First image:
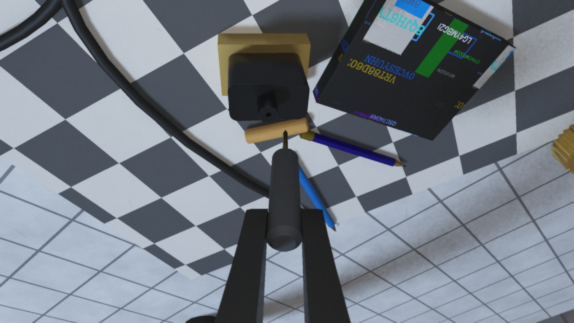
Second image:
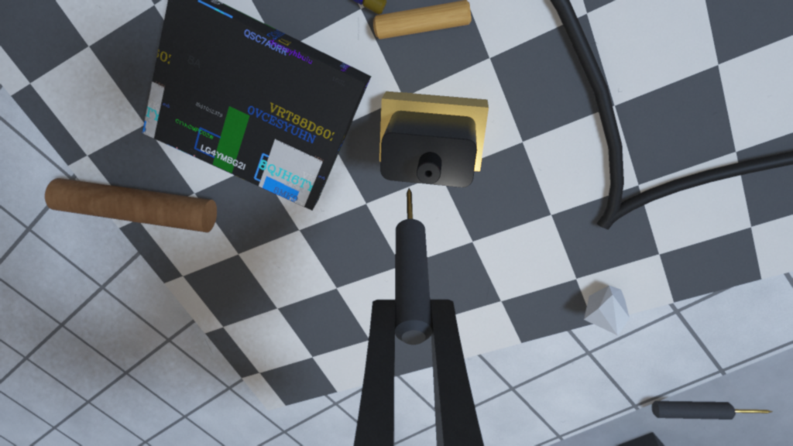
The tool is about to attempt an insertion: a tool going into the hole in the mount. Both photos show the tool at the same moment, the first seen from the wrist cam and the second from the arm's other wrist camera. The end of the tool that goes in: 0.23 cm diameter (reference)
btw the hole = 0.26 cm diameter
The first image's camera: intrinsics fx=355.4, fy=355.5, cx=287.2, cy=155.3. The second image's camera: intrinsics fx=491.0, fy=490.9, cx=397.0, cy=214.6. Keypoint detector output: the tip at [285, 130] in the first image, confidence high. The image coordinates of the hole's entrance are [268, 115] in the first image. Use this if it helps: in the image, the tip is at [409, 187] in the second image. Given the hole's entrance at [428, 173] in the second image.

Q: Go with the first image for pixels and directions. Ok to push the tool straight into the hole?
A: No. Swing the tool's back end 6 degrees right and 12 degrees away from the camera, pivoting on its tip. Shift the tool 7 mm left. Then slide it straight in.
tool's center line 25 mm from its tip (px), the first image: [285, 158]
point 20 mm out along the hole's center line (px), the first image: [272, 141]
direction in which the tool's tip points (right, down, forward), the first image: [0.00, -0.53, 0.85]
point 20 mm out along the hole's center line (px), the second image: [425, 194]
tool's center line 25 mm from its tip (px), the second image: [410, 229]
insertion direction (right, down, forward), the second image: [0.12, -0.48, 0.87]
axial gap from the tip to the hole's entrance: 13 mm
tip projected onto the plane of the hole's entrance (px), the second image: [412, 174]
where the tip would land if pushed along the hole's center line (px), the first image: [282, 113]

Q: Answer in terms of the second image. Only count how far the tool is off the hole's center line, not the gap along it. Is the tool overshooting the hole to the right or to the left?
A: left

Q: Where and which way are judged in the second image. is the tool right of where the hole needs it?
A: no
